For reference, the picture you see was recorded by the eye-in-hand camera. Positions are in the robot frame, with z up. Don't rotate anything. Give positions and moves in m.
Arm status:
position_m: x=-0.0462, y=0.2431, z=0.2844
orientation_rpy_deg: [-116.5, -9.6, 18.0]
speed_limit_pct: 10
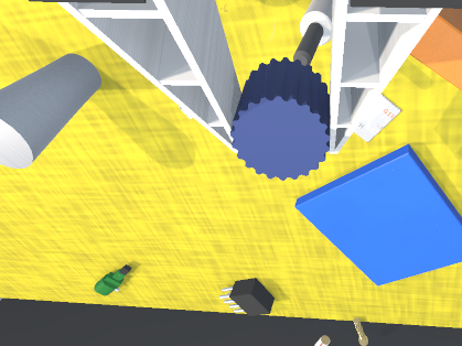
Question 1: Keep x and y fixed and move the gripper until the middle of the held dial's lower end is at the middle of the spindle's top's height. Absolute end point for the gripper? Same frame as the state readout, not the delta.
x=-0.0462, y=0.2431, z=0.2601
